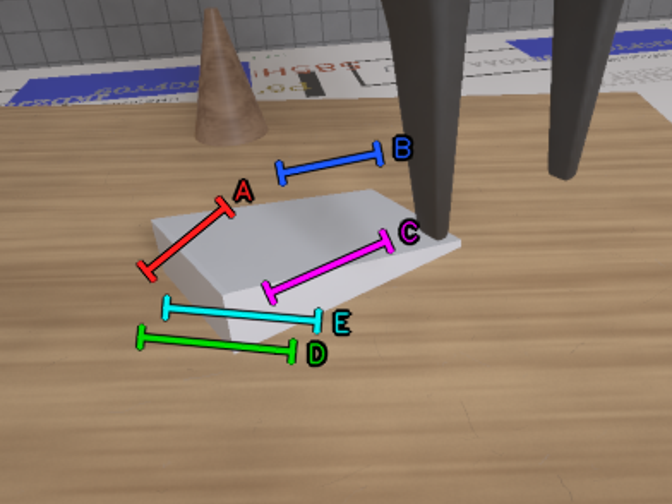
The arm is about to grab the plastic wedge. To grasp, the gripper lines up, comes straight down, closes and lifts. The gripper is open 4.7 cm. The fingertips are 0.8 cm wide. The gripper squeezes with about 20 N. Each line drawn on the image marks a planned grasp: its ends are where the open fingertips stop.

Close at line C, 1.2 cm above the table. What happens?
A finger hits the plastic wedge on the way in.
